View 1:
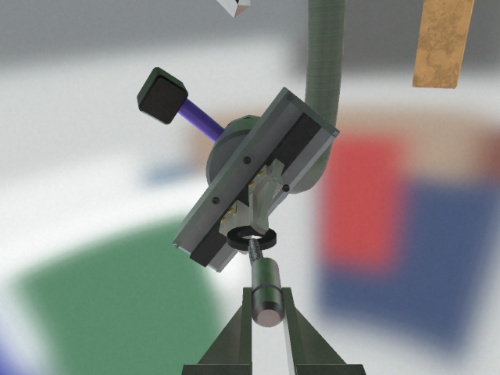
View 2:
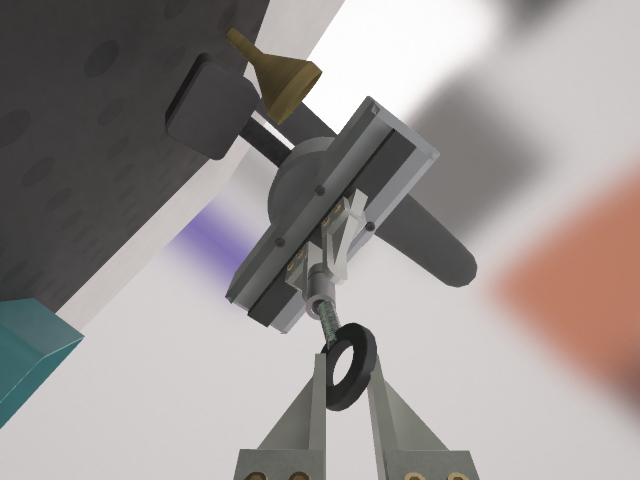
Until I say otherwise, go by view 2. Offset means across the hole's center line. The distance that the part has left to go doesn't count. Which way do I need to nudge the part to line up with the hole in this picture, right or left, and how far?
Left, 1.8 mm
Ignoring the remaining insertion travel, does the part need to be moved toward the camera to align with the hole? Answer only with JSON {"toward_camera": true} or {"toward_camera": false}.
{"toward_camera": false}
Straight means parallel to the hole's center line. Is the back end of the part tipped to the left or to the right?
right
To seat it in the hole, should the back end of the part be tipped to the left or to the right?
left
